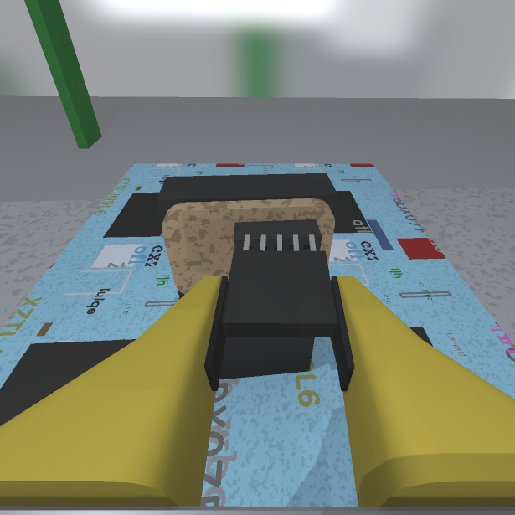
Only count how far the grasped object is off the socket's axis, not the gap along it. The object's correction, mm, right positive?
-1.0 mm
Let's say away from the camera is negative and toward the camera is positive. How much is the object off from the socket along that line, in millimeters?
+7.5 mm
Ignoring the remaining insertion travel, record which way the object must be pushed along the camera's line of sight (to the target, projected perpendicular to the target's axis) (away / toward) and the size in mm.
Away, 7.5 mm
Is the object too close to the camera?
Yes.
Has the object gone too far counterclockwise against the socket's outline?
Yes
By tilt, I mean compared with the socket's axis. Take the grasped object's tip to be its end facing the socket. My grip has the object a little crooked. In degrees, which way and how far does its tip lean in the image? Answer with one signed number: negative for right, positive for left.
-7°
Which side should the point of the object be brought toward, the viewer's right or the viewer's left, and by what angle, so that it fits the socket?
The viewer's left, 7°
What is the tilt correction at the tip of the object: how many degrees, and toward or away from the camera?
2° away from the camera
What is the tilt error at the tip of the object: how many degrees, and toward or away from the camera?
2° toward the camera
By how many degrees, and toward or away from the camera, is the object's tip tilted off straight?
2 degrees, toward the camera.
